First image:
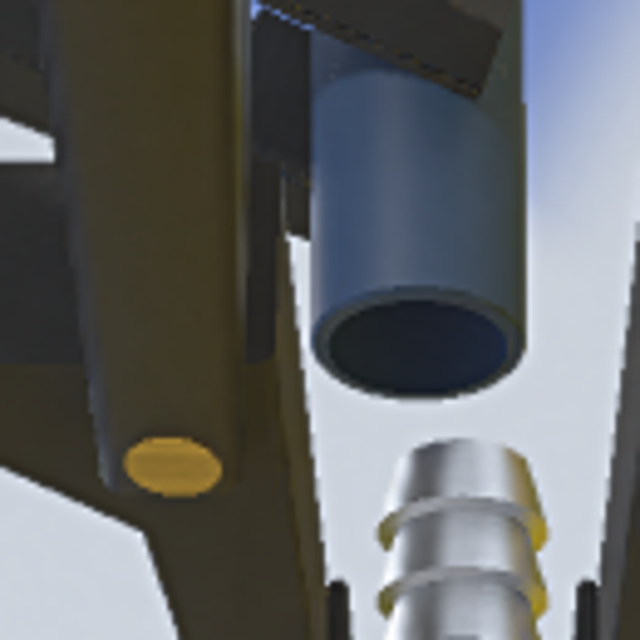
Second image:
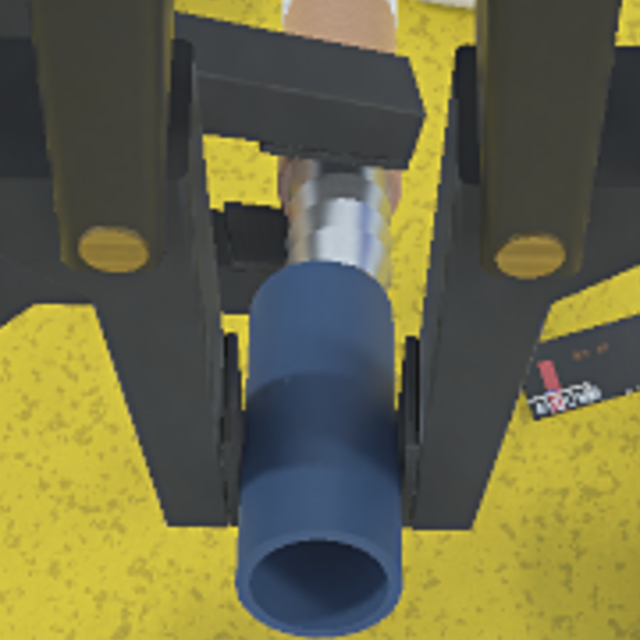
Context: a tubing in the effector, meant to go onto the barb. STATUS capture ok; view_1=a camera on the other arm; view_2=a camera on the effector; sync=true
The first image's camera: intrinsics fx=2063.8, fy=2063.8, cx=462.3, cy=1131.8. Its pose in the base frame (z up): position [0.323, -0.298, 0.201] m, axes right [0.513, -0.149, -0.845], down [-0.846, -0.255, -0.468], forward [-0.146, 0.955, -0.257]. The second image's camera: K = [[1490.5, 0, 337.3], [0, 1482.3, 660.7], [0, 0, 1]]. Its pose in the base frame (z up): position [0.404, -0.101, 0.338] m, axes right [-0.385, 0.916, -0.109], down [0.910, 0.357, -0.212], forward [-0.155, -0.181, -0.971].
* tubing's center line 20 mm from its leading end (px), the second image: (320, 448)
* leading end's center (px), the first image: (418, 349)
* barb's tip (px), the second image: (339, 298)
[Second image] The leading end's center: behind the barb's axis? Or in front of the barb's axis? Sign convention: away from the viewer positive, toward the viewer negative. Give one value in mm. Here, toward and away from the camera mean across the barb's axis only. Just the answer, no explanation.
-3.7
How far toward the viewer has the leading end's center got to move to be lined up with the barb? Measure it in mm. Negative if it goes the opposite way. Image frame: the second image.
-3.7
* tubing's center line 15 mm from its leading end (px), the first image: (418, 153)
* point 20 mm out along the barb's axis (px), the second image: (340, 422)
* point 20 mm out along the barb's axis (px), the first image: (462, 211)
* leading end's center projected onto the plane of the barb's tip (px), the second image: (322, 271)
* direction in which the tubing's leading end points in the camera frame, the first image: [0.00, 0.99, -0.15]
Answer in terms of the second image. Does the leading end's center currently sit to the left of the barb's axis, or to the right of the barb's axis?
left
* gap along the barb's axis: 7.7 mm
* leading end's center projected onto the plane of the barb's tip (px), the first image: (417, 452)
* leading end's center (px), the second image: (321, 317)
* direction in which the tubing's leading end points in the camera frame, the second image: [0.00, -0.79, 0.61]
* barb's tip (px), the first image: (462, 471)
